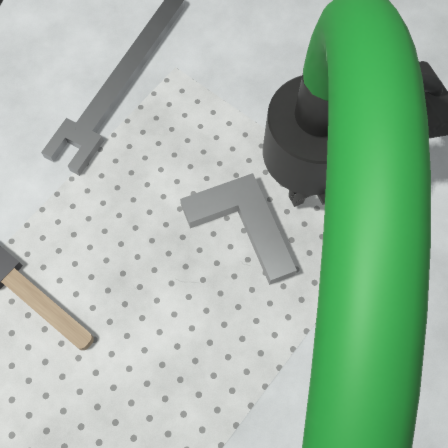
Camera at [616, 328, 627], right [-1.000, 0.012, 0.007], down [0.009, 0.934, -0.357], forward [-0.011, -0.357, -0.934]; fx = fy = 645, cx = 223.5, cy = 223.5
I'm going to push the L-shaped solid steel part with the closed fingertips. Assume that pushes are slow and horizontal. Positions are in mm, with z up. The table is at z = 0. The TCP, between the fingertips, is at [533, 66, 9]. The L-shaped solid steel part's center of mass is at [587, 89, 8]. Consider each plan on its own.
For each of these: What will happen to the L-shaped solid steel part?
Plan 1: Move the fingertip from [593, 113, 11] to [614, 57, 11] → It slides, and turns clockwise by about 10° (seen from above).
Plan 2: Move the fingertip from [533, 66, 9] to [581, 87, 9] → It slides along with almost no turn.
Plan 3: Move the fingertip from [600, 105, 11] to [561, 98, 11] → It slides, and turns counterclockwise by about 10° (seen from above).
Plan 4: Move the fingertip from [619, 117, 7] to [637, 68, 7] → It slides, and turns clockwise by about 20° (seen from above).
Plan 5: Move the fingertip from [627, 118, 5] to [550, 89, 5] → It slides, and turns counterclockwise by about 20° (seen from above).
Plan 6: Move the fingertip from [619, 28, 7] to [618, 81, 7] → It slides, and turns counterclockwise by about 20° (seen from above).
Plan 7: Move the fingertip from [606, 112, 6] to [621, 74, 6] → It slides, and turns clockwise by about 10° (seen from above).
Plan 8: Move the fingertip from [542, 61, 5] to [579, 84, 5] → It slides along with almost no turn.
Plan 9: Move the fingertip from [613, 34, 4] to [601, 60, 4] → It slides along with almost no turn.
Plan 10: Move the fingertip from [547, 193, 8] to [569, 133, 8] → It slides along with almost no turn.
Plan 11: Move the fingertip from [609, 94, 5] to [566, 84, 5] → It slides along with almost no turn.
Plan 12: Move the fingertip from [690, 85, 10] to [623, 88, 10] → It slides along with almost no turn.
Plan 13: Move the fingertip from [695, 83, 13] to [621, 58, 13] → It slides, and turns clockwise by about 15° (seen from above).
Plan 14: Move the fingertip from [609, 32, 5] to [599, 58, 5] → It slides along with almost no turn.
